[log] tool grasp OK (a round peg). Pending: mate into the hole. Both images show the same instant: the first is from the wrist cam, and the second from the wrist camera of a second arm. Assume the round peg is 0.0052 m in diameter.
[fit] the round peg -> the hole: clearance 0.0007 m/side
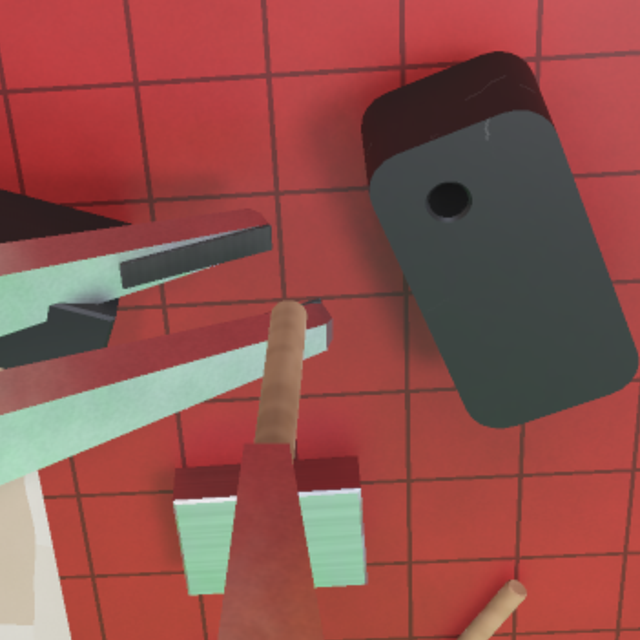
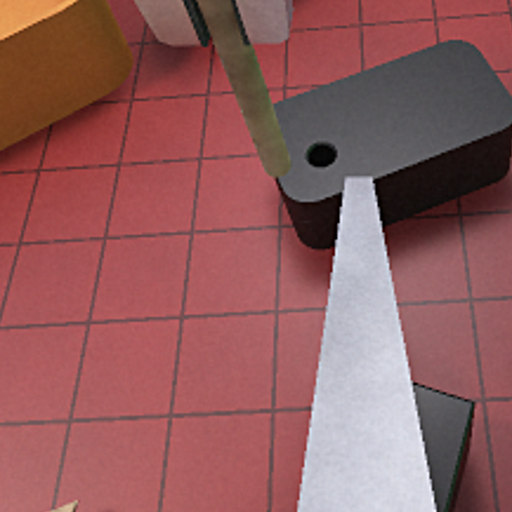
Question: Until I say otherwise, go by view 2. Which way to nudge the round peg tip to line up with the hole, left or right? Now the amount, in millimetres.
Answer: Right, 9.5 mm

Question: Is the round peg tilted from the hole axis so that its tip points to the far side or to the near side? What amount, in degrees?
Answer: Far side, 4 degrees

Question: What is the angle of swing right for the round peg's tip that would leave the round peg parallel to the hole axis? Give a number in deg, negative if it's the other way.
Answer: -1

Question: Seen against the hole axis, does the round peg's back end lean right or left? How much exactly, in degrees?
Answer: Left, 1 degree

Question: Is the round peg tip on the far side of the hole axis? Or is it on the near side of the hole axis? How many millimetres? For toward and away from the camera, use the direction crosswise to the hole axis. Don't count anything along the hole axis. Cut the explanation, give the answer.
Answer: Near side, 25.7 mm

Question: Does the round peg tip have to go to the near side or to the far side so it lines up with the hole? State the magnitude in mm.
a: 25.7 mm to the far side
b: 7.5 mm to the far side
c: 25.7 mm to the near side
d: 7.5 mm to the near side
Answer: a
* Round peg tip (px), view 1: [289, 313]
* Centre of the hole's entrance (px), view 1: [448, 202]
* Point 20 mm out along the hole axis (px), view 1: [462, 264]
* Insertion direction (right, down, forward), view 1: [0.02, -0.53, 0.85]
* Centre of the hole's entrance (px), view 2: [321, 154]
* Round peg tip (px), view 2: [278, 166]
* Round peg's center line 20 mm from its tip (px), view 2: [256, 107]
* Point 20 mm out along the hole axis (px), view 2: [310, 104]
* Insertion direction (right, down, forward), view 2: [0.10, 0.60, 0.80]
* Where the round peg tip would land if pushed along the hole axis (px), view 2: [305, 255]
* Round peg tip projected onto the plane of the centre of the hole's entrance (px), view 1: [287, 192]

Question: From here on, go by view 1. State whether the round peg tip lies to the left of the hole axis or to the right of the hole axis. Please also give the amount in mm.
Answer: Left, 26.8 mm

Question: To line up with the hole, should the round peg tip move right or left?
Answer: Right
